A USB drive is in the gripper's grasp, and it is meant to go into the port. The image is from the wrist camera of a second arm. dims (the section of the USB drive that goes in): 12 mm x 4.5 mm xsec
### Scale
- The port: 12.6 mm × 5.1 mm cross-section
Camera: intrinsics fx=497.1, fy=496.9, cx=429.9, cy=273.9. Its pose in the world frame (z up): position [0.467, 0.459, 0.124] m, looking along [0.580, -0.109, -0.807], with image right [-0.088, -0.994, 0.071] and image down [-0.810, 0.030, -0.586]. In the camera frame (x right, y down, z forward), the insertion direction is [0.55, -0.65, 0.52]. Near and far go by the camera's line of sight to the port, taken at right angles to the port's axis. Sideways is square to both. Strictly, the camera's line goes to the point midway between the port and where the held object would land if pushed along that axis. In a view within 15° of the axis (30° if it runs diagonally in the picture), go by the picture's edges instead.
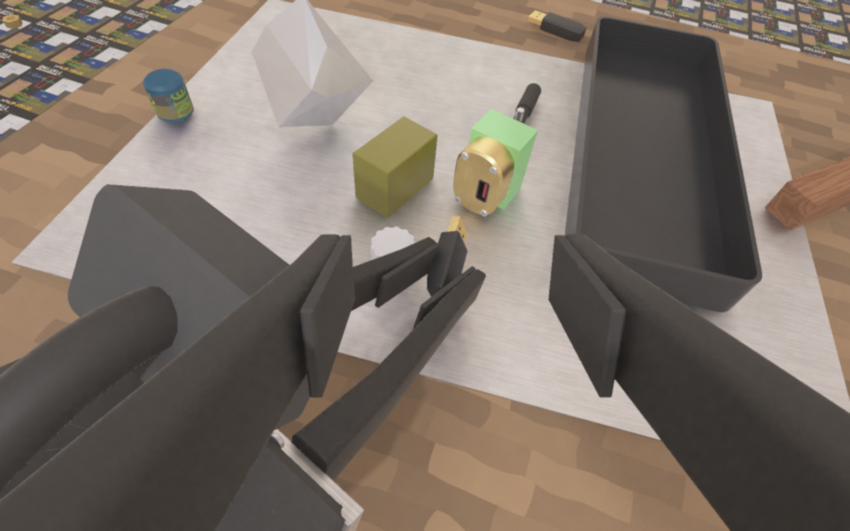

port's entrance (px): (482,191)
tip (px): (459,224)
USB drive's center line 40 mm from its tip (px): (441,285)
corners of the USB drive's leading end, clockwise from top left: (451,216), (459,215), (467,232), (459,233)
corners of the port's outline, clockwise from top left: (480,180), (488,184), (484,201), (476,197)
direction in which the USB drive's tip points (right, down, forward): [0.24, -0.75, 0.62]
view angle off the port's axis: 47.6 deg
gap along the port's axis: 28.1 mm
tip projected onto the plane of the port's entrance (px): (487,193)
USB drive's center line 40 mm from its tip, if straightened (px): (414,276)
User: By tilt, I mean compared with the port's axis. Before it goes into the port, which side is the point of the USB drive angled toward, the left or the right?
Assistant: It's angled toward the left.
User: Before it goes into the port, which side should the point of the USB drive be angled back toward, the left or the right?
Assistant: It should be angled back toward the right.
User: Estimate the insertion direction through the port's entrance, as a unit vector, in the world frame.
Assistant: [0.78, -0.63, 0.00]
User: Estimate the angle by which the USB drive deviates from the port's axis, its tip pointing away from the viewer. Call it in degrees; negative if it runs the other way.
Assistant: 9.6
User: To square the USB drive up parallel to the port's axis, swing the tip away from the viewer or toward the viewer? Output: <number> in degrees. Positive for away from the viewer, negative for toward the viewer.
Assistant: -9.6
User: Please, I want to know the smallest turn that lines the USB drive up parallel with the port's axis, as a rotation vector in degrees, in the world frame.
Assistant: [-1, -2, -20]
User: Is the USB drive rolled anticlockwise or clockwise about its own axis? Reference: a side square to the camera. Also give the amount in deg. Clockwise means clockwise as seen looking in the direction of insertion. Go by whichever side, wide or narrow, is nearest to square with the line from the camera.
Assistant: anticlockwise, 30.4 deg
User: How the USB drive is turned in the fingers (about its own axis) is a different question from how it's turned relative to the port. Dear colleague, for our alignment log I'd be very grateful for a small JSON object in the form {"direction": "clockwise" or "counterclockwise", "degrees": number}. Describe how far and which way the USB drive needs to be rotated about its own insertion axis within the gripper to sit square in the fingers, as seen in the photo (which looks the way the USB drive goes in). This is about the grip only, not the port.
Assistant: {"direction": "clockwise", "degrees": 27.2}
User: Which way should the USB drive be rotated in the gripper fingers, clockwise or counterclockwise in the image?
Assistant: Clockwise
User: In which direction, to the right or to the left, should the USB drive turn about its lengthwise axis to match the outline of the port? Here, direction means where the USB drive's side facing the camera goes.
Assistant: right
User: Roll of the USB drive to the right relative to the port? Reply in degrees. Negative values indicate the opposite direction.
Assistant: -26.6
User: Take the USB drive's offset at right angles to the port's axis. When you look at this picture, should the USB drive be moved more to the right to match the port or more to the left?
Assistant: left
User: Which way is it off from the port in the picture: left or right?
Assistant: Right
